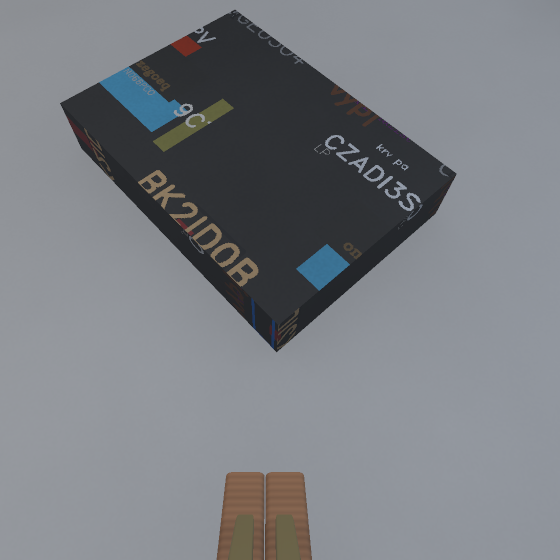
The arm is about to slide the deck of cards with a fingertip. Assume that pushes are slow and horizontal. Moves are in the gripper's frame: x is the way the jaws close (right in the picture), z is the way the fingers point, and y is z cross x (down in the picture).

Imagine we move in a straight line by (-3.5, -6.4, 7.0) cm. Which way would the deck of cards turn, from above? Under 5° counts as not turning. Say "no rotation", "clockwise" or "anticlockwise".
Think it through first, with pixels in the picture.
The push goes from (264, 503) to (143, 129).
In the picture, it goes mostly up.
The center of mass is at (253, 160). Projected to the push's height, it's at (252, 148).
The push's line passes left of the center of mass.
Pushing up, left of the center of mass, turns it clockwise.
Answer: clockwise
